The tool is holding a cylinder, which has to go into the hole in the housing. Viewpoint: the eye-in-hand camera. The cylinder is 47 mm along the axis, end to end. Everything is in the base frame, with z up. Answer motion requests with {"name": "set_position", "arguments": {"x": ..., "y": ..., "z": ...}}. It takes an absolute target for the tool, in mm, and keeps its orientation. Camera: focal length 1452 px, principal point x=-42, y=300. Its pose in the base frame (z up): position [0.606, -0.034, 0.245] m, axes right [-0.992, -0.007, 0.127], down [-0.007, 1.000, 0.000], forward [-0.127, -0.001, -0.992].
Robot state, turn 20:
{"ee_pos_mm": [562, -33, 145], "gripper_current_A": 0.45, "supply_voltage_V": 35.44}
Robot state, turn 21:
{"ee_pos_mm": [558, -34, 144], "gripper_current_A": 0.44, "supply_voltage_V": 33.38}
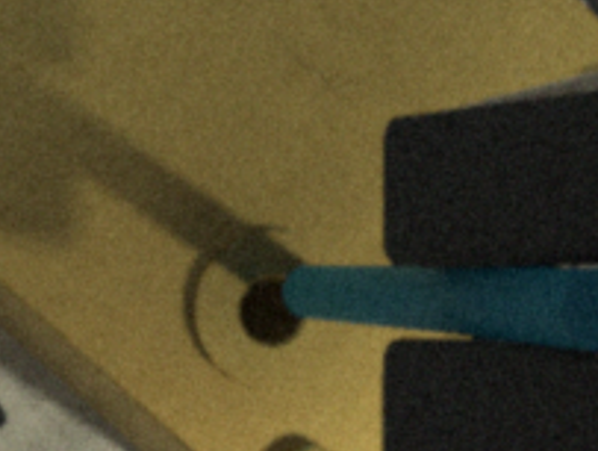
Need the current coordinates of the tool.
[558, -34, 144]
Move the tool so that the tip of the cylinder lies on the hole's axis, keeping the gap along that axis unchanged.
{"name": "set_position", "arguments": {"x": 561, "y": -32, "z": 144}}
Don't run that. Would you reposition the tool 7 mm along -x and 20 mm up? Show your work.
Now at [558, -34, 144]
Move by [-7, 0, 20]
x: 558 - 7 = 551
y: -34 + 0 = -34
z: 144 + 20 = 164
Final answer: {"name": "set_position", "arguments": {"x": 551, "y": -34, "z": 164}}
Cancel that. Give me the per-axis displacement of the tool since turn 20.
[-4, -1, -1]
